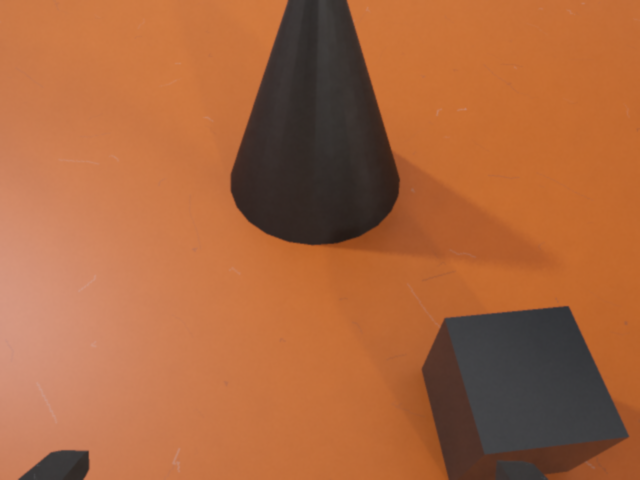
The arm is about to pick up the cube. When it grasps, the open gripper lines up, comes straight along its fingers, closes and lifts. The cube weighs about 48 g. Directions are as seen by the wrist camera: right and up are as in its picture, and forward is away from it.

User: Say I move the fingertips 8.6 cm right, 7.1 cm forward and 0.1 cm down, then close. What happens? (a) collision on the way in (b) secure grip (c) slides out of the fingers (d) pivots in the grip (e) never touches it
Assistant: a

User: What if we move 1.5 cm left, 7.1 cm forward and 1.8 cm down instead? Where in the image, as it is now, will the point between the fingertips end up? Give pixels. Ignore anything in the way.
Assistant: (256, 422)

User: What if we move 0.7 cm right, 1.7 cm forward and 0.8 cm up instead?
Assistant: (331, 389)

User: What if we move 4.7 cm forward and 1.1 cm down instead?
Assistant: (302, 430)

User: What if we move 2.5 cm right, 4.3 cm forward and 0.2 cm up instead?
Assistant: (397, 383)
